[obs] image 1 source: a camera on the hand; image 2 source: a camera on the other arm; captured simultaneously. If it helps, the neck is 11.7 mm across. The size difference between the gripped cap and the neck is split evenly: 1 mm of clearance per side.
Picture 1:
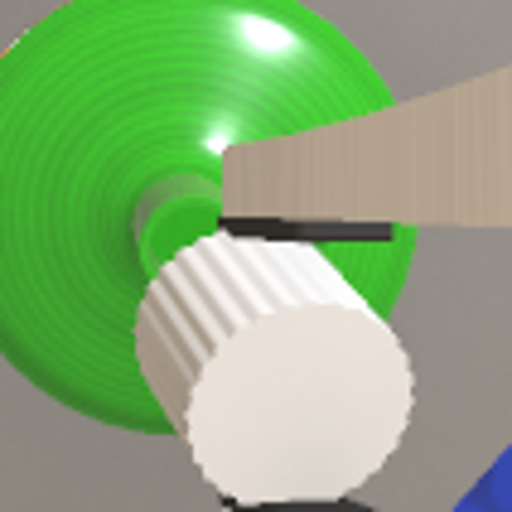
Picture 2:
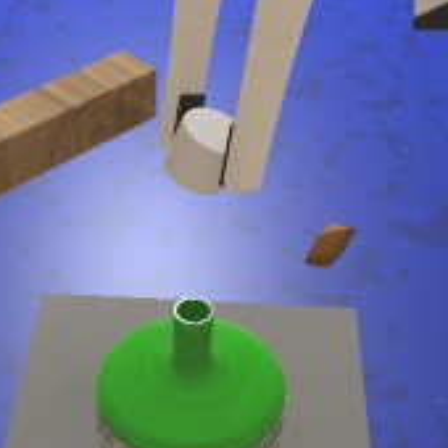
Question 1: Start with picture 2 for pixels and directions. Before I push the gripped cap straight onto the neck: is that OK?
Not yet. Swing the gripped cap's rear end 19.7° left and 2.8° farther from the camera, pivoting on its leading end. Shift the gripped cap 2.2 mm closer to the camera. Then guide it straight on.
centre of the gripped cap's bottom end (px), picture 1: (238, 324)
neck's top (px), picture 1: (194, 251)
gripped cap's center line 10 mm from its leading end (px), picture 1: (280, 381)
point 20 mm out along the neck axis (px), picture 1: (206, 286)
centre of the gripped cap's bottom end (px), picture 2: (195, 171)
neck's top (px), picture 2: (193, 310)
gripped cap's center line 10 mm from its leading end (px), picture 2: (209, 142)
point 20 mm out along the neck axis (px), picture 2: (195, 256)
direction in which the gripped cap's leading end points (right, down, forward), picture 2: [-0.37, 0.72, 0.59]
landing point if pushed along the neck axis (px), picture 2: (191, 305)
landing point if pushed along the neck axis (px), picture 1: (202, 231)
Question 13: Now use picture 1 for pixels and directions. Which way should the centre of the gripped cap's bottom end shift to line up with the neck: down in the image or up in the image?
down
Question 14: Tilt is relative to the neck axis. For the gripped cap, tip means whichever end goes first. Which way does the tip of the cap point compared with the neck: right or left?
Left
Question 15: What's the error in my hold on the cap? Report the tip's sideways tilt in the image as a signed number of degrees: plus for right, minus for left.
-14.2°
